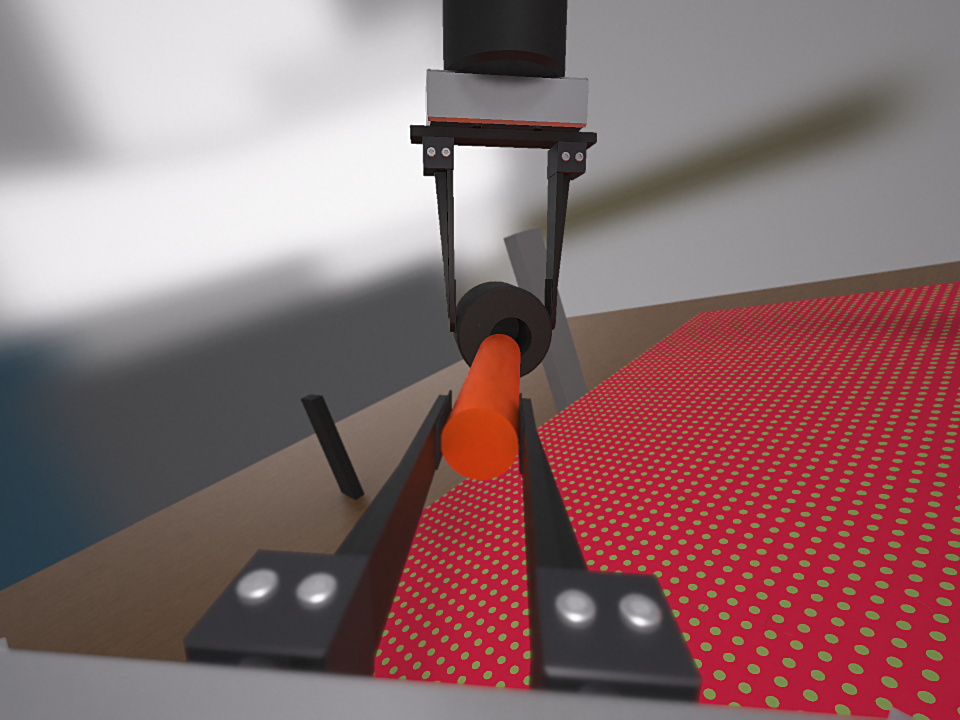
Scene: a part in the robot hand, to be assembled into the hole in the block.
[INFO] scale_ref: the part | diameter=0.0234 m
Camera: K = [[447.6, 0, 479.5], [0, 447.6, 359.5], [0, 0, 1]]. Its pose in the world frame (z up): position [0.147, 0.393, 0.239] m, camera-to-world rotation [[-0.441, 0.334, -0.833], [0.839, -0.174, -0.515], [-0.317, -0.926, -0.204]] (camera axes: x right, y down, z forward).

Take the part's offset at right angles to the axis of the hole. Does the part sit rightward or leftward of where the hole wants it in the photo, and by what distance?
Leftward, 10.8 mm
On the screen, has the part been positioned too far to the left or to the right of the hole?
It has been positioned too far to the left.
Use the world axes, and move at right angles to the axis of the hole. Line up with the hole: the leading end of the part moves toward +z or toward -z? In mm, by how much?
+z, 0.9 mm
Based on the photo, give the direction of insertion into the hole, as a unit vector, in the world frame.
[-0.82, -0.56, 0.07]
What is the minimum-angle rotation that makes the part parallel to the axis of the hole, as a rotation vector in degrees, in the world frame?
[-2, 4, 12]
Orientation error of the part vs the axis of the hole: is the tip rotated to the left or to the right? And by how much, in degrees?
right, 13°
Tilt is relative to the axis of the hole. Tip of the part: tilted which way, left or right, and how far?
13° to the right
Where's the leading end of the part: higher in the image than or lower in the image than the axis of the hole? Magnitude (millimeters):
lower, 4.5 mm
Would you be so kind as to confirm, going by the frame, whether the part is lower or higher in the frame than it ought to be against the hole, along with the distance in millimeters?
Lower, 4.5 mm
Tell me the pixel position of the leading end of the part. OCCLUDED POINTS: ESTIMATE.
(499, 354)
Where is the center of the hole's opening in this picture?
(510, 338)
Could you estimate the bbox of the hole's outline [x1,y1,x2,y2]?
[489, 317, 531, 359]
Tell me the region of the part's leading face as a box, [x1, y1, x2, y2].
[478, 334, 520, 374]
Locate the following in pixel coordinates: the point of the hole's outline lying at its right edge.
(531, 338)
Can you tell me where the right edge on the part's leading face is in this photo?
(520, 355)
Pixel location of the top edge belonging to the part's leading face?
(499, 333)
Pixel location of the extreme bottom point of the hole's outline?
(510, 359)
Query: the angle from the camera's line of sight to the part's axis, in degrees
14°
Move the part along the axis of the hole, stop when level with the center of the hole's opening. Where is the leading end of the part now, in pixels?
(492, 346)
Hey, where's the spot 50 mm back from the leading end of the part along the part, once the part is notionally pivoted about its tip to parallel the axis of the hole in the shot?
(518, 380)
